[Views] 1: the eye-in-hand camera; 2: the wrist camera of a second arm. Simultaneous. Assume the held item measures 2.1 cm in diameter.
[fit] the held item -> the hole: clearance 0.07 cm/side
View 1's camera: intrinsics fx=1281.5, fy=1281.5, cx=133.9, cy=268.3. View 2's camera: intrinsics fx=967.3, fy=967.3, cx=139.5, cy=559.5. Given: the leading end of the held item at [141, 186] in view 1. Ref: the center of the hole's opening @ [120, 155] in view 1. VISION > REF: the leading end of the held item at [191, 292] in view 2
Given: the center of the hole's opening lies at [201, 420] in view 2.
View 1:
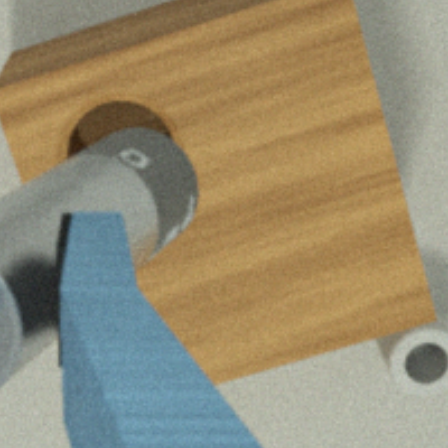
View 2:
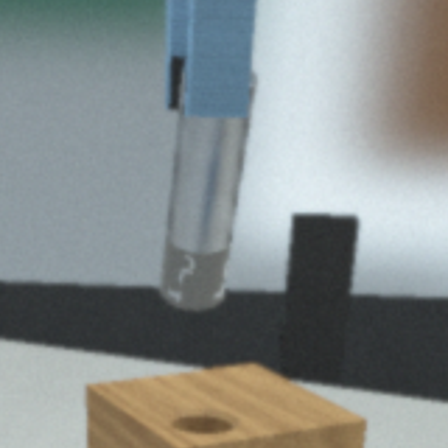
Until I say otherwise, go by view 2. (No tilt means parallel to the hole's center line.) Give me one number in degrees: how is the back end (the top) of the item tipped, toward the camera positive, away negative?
+20°
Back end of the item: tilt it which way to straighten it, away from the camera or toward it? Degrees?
Away from the camera, 20°
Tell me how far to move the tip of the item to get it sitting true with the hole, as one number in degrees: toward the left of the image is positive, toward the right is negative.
-4°
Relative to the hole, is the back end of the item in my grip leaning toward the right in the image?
Yes
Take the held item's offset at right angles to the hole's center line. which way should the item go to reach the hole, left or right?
right
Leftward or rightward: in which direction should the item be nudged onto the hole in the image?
Rightward
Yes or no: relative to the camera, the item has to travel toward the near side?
Yes
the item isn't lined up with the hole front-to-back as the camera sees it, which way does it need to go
forward, toward the camera
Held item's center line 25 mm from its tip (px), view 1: [85, 226]
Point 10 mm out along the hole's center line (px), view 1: [120, 167]
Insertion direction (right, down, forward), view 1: [0.00, -0.32, 0.95]
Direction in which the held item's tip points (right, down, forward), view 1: [0.36, -0.30, 0.88]
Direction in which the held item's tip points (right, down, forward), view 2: [-0.08, 0.67, 0.74]
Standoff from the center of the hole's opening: 0.0432 m
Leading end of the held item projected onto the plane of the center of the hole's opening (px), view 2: [185, 417]
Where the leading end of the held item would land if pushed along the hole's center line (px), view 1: [140, 132]
